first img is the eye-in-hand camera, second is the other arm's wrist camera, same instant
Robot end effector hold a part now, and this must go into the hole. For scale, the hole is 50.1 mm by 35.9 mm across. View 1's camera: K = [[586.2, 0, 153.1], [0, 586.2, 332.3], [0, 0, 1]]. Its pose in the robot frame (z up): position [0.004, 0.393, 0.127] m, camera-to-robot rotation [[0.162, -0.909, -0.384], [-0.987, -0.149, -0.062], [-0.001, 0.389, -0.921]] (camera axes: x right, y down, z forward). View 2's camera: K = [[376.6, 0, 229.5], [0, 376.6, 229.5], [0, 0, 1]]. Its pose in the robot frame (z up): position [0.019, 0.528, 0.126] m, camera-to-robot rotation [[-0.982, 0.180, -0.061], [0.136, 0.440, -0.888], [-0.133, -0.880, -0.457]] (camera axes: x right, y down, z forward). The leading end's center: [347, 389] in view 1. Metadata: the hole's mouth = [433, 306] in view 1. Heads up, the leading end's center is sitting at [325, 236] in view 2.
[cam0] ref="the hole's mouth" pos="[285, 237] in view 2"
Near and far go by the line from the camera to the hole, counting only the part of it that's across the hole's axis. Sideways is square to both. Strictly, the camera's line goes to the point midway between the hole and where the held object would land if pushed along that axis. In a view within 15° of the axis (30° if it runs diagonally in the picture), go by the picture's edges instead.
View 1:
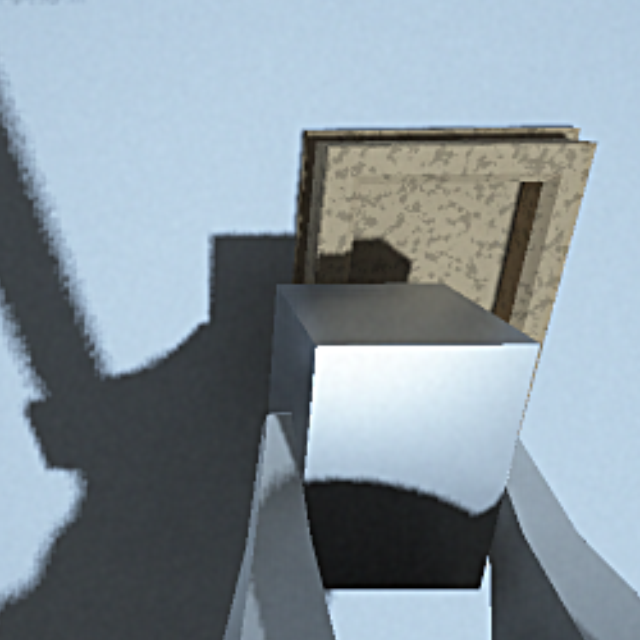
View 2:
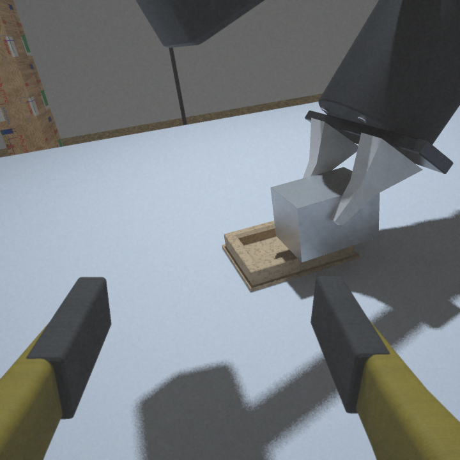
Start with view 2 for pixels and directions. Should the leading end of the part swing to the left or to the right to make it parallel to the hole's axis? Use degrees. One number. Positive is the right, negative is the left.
-1
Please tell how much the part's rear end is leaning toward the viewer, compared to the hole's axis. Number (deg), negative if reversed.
1
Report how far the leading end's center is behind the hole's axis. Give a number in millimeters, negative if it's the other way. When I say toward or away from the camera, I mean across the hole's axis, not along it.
-7.4
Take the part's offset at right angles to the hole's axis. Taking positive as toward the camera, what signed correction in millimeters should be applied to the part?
-7.4 mm
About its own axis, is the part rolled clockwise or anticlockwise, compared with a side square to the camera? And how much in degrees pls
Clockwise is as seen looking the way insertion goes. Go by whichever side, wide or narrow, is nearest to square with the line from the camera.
29° anticlockwise
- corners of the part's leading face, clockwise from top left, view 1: [276, 284], [443, 282], [409, 481], [263, 482]
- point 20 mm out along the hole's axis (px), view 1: [483, 345]
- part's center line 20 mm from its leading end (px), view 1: [379, 438]
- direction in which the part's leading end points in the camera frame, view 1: [0.01, -0.36, 0.93]
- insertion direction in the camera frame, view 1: [0.00, -0.39, 0.92]
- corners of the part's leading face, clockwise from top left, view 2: [276, 236], [344, 214], [378, 237], [301, 262]
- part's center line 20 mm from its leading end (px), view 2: [323, 205]
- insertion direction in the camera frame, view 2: [0.13, 0.88, 0.46]
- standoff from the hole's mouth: 3.4 mm
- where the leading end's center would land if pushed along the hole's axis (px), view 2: [325, 241]
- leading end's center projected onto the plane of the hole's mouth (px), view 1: [342, 382]
